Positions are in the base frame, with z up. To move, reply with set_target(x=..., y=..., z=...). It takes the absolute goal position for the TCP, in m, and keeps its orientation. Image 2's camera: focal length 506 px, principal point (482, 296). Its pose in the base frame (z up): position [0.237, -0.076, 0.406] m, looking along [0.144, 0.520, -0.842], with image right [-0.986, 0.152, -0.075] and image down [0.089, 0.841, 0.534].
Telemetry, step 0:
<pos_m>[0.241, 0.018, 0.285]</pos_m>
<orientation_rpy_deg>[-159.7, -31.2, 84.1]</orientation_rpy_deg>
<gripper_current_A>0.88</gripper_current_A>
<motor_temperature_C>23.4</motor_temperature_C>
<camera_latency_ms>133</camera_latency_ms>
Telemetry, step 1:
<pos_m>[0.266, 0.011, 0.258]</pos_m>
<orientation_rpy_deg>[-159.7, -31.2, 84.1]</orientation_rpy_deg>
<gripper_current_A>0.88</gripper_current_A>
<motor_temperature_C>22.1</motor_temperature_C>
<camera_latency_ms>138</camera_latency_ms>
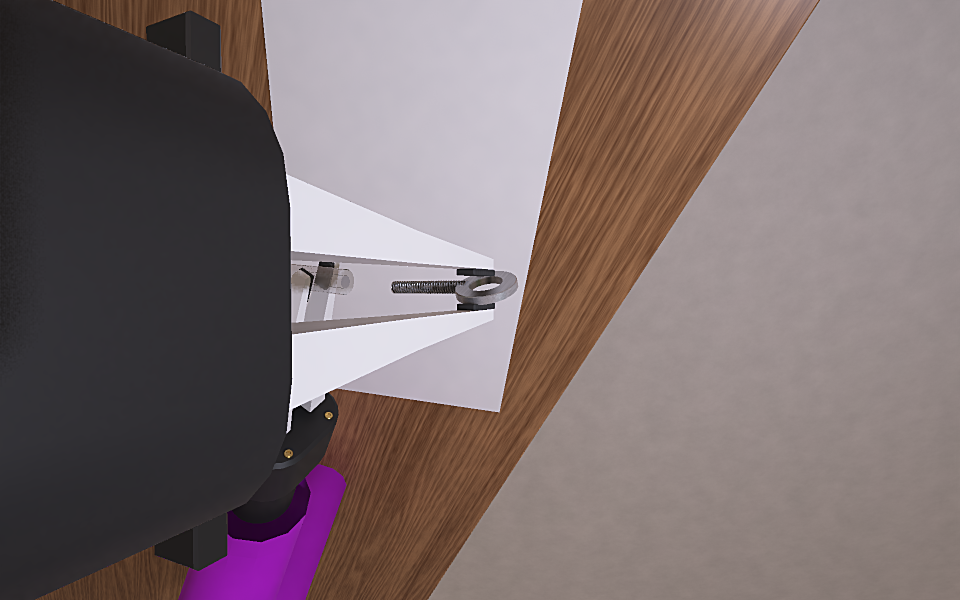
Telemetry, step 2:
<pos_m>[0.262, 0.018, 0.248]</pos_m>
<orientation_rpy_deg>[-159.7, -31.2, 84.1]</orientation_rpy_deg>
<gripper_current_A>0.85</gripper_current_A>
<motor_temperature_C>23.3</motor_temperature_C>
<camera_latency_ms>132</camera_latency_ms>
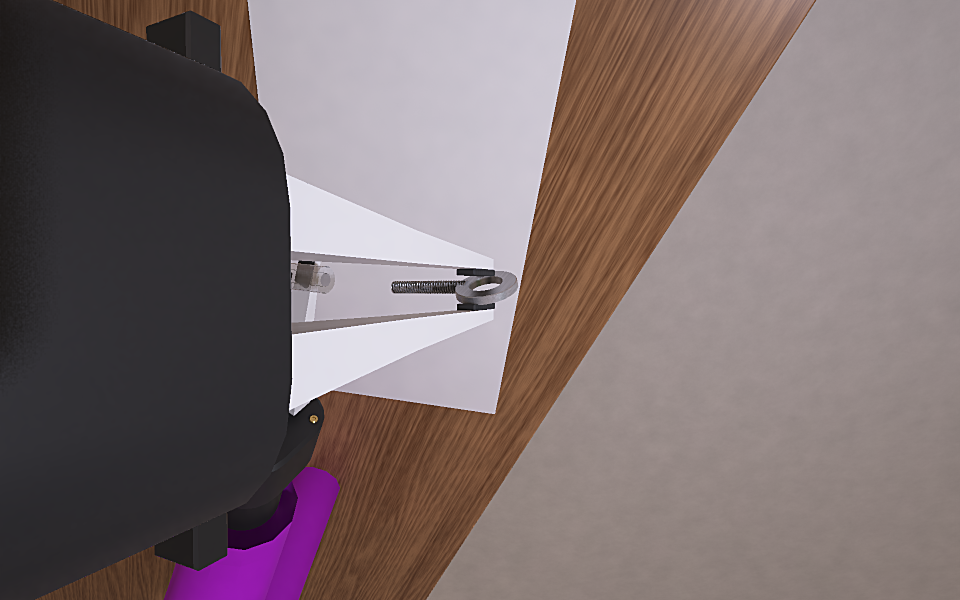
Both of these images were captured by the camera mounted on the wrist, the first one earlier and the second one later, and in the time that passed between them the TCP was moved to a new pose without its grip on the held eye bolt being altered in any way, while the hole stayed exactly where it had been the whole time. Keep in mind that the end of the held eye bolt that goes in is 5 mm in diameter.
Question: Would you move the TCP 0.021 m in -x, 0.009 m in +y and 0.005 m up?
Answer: set_target(x=0.241, y=0.027, z=0.253)

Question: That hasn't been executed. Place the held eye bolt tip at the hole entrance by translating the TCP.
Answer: set_target(x=0.296, y=0.020, z=0.233)

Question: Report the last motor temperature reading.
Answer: 23.3 C
